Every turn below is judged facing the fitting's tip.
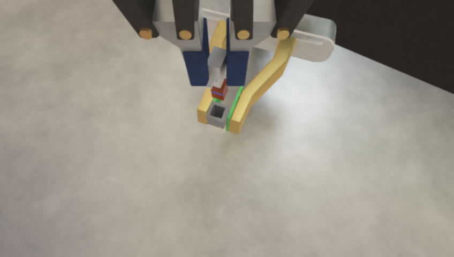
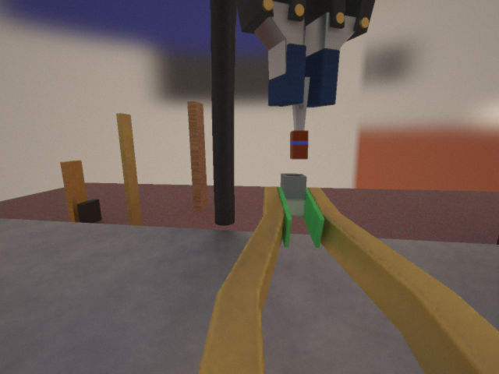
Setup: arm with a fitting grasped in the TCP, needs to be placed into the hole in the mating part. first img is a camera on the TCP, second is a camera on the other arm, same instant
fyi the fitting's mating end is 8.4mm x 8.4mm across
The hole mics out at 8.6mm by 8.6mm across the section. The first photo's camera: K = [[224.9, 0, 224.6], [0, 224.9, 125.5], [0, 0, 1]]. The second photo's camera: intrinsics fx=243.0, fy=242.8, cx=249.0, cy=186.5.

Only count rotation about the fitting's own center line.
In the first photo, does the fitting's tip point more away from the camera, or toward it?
Away
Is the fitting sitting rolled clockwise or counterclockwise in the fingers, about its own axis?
Counterclockwise
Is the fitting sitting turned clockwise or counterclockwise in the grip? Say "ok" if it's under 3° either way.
Counterclockwise
